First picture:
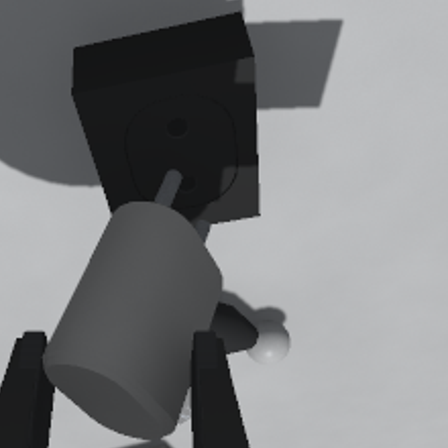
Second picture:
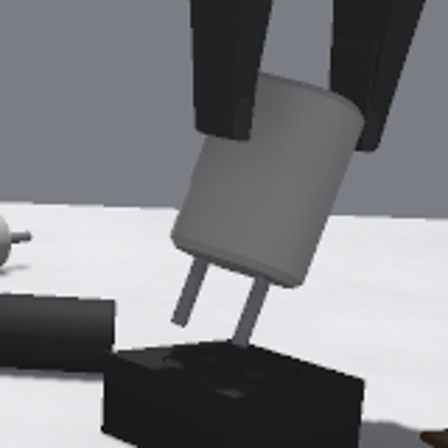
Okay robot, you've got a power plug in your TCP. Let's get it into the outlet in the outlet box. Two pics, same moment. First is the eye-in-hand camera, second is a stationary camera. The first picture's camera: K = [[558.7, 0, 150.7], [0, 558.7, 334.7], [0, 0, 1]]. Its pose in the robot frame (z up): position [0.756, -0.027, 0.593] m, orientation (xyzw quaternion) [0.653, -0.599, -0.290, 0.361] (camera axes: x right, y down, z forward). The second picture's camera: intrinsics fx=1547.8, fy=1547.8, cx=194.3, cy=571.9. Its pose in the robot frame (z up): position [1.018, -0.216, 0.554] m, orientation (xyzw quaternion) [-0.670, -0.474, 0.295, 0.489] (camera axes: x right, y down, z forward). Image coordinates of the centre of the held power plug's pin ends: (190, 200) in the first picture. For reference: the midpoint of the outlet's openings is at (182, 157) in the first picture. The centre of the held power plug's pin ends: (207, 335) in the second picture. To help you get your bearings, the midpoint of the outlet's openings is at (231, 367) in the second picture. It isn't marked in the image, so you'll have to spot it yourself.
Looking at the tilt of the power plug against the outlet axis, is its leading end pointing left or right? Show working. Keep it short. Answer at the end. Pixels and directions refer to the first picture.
Leading end at (190, 200)
50 mm back along its center line: (131, 345)
If it were straight, that would be at (210, 346)
The difference has a component of 78.9 px left
At about 4.2 px/mm, that's 78.9 / 4.2 = 18.8 mm
Its tail end leans asin(18.8 / 50) = 22° that way, so its leading end points right
Answer: right

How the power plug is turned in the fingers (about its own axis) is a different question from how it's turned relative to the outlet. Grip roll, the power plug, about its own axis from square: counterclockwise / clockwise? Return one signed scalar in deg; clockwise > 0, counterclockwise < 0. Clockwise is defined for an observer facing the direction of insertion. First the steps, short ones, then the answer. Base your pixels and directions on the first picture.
Across its leading end, its midline runs from (183, 201) to (196, 199)
Square in the fingers, that would run from (183, 198) to (197, 202)
So it's rolled about 31° counterclockwise
Answer: -31

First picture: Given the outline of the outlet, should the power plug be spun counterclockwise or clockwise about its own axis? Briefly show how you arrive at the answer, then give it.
Across its leading end, its midline runs from (183, 201) to (196, 199)
Matched to the outlet, that would run from (183, 199) to (197, 201)
So it's rolled about 20° counterclockwise
Answer: clockwise

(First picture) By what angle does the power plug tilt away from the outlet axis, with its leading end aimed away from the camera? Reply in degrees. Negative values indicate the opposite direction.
-1

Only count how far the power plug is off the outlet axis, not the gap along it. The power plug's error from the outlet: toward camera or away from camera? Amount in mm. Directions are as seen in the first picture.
Away from camera, 10.1 mm.

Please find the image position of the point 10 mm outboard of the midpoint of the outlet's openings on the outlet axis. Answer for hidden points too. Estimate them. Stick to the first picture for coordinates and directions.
(185, 181)

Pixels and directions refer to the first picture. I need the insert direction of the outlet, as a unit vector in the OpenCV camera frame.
[-0.05, -0.82, 0.57]

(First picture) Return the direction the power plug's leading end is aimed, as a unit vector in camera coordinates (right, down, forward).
[0.32, -0.82, 0.48]

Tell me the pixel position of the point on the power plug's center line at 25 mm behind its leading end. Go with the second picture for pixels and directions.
(241, 244)

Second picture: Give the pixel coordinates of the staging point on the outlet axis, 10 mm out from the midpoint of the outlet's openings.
(234, 328)

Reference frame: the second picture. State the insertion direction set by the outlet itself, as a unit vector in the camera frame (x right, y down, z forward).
[-0.07, 0.94, 0.35]

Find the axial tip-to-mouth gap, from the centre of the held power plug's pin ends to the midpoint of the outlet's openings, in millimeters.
6.2

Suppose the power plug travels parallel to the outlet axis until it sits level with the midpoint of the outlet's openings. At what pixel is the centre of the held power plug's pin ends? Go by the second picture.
(206, 359)

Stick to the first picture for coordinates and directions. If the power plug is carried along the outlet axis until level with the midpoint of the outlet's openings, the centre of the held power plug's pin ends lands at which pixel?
(188, 185)

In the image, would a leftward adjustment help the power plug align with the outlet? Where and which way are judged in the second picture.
No

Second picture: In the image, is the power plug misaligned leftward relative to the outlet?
Yes
